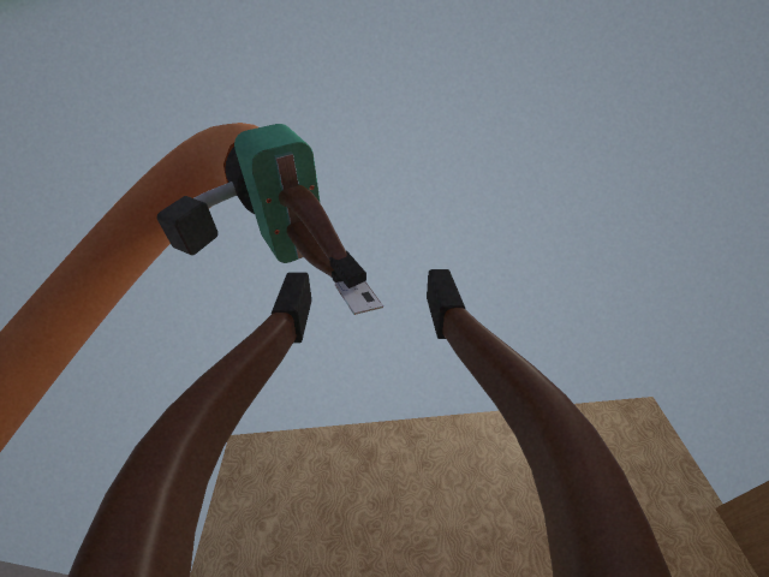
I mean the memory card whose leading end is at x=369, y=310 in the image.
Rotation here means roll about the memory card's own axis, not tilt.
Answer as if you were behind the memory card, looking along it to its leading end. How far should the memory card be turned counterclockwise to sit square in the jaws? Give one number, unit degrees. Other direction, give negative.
-15
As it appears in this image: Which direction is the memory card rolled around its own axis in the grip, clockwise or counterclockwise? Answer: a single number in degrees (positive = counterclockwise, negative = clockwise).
-15
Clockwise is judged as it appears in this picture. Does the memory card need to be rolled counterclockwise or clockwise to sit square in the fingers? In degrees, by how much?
15° counterclockwise
